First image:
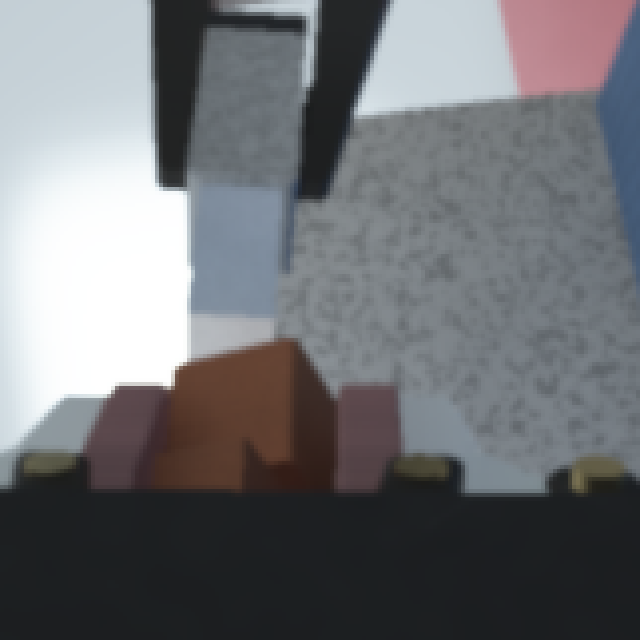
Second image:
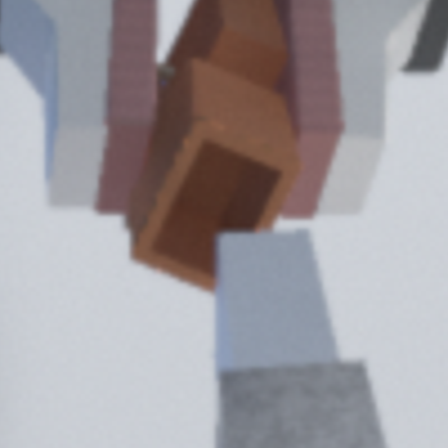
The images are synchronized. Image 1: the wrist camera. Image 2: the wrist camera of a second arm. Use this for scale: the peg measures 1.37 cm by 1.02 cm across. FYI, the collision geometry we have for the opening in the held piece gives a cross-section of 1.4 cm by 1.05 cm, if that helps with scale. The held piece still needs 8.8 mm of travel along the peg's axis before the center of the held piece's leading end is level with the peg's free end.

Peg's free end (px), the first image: (228, 356)
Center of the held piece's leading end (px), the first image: (265, 397)
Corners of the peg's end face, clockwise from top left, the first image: (183, 313), (275, 318), (269, 396), (184, 391)
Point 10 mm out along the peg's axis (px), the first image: (222, 425)
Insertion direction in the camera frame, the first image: [-0.03, -0.80, 0.60]
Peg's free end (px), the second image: (261, 292)
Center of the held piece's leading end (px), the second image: (216, 210)
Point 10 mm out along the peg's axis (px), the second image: (252, 234)
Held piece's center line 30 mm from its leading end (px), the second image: (200, 86)
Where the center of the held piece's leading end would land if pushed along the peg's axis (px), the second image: (222, 261)
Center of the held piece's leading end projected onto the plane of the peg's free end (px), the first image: (268, 336)

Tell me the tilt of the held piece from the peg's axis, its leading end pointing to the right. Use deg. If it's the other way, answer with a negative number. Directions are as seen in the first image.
0

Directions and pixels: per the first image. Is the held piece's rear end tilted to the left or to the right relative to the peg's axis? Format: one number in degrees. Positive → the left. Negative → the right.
0

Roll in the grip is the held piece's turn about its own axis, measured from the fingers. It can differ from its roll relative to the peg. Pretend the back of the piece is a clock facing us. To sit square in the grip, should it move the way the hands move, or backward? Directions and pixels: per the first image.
It should move the way the hands move, 21°.

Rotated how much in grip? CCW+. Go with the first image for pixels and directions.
+21°

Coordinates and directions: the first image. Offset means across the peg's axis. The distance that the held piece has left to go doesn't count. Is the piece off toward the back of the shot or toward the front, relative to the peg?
Toward the front

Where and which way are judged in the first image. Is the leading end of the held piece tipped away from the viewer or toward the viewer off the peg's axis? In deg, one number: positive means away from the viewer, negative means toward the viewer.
-2

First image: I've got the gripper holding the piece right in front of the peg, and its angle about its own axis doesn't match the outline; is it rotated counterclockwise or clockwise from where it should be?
It's rotated 25° counterclockwise from where it should be.

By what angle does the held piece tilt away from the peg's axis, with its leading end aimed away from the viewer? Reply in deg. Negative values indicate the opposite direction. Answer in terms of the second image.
-2

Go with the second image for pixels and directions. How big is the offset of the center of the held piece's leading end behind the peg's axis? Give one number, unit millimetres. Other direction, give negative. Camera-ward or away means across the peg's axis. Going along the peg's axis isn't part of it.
-5

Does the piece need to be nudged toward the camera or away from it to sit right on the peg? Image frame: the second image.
Away from it
